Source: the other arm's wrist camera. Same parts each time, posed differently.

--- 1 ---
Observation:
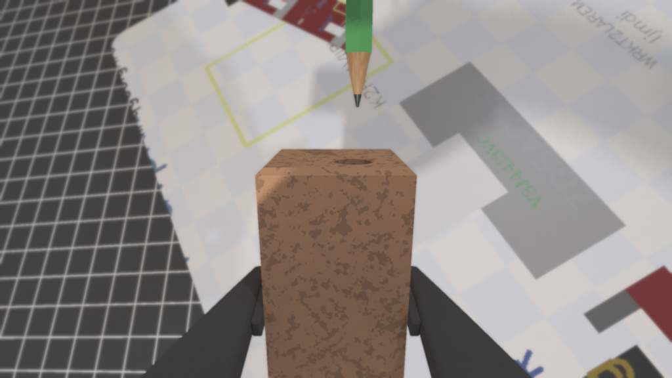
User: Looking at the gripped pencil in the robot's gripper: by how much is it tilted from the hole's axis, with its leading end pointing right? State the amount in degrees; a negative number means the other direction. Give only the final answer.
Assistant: 0

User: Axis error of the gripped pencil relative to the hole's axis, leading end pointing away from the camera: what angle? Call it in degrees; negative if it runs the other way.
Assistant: 0

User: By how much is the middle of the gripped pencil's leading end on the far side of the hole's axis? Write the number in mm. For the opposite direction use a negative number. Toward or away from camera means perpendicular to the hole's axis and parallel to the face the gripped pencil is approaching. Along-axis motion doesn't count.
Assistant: 0
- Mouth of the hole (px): (353,160)
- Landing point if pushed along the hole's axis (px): (356,160)

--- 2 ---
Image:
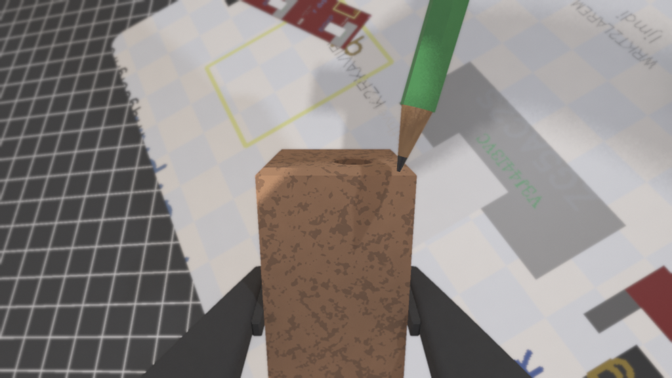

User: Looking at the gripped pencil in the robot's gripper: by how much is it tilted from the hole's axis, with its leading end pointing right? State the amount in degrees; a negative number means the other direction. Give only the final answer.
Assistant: -14

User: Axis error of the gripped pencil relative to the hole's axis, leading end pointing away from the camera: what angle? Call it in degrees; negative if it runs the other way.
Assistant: -3

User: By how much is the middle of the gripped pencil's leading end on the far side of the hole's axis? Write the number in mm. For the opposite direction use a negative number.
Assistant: -20
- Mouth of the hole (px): (353,160)
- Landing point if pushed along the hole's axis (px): (397,180)

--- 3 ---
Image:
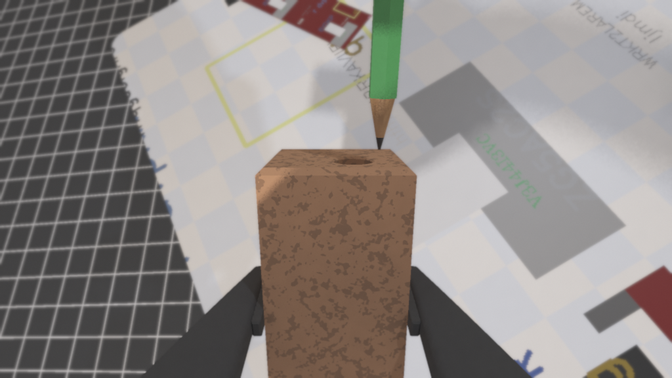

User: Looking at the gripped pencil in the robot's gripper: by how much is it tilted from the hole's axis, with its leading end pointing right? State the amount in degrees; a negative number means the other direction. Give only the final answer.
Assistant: -1

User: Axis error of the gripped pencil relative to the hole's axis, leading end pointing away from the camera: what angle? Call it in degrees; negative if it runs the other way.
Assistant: 7

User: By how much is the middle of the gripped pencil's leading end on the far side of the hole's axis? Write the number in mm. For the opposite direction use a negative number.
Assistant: -3
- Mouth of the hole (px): (353,160)
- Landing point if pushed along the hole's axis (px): (378,163)

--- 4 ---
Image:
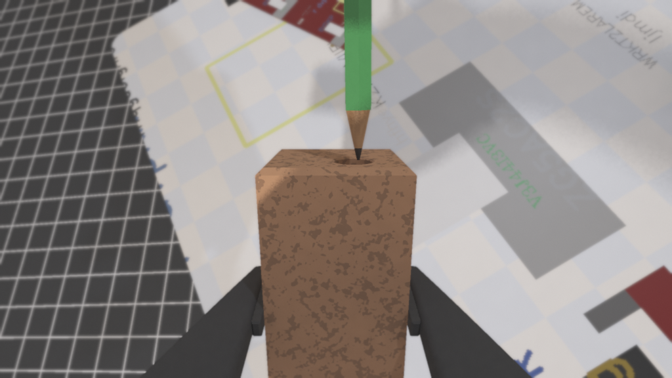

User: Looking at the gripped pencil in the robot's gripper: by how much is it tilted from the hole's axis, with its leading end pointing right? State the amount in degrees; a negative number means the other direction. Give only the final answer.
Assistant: 1

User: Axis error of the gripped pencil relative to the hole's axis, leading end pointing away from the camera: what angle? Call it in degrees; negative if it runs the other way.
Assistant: 1

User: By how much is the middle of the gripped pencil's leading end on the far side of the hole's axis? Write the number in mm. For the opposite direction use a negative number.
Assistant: -1
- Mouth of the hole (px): (353,160)
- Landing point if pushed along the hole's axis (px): (358,161)

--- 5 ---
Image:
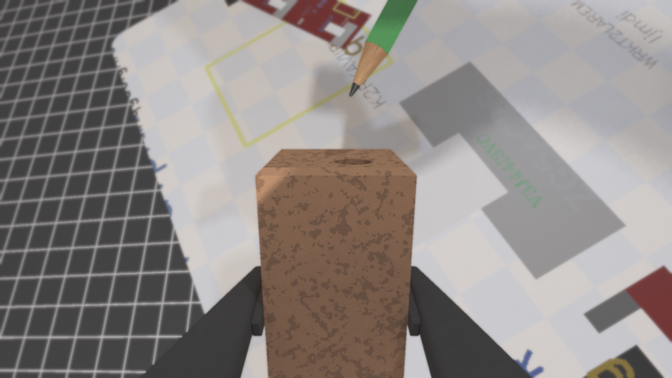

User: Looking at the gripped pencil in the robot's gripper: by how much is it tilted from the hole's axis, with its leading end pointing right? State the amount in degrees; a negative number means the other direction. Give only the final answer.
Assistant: -29

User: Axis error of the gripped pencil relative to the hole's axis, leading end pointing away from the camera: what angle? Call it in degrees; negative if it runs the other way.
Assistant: -11

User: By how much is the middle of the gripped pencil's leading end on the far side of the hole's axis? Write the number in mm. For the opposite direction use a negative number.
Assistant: -2
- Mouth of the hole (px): (353,160)
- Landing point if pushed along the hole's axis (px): (349,162)

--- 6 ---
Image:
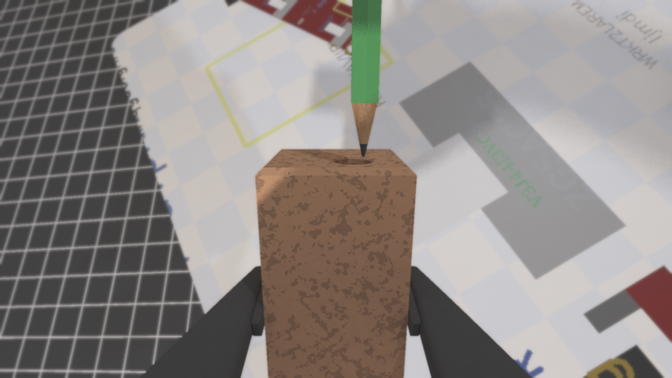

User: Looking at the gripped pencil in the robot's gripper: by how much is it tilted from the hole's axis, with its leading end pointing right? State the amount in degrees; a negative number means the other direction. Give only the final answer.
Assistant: 0

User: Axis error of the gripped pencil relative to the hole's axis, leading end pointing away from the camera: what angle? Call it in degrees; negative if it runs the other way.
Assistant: 0

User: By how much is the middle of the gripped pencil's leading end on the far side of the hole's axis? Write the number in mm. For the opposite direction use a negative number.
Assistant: -6
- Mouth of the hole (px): (353,160)
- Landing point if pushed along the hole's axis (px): (363,165)

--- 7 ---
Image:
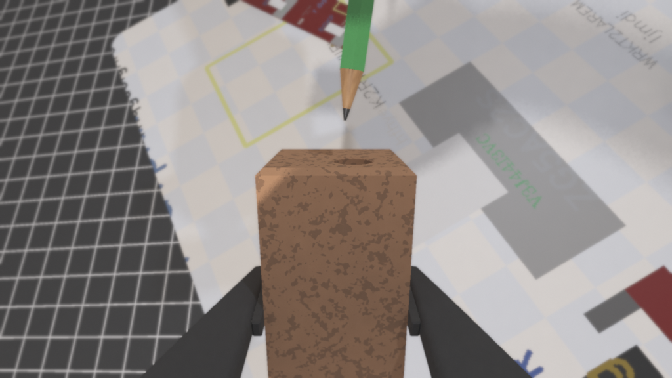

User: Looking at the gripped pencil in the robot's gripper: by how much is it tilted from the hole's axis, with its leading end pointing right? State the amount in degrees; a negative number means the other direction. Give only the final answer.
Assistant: -7

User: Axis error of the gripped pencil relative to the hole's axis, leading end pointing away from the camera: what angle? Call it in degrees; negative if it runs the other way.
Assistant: -3

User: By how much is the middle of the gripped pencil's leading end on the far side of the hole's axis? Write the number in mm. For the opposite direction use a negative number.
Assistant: 3
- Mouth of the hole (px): (353,160)
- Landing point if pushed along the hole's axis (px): (344,158)

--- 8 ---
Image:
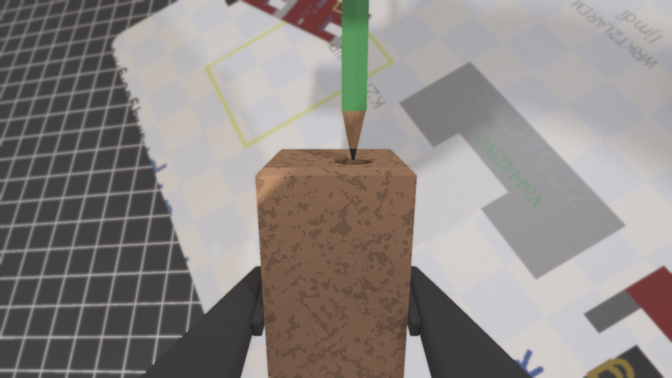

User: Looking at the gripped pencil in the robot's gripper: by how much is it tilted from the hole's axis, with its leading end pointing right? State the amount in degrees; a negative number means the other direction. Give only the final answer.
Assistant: 0

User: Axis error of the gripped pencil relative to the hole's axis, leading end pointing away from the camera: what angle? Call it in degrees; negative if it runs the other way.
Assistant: 0

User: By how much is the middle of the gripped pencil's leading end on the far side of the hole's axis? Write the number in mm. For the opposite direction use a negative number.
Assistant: 0
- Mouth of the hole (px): (353,160)
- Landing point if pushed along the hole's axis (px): (353,160)
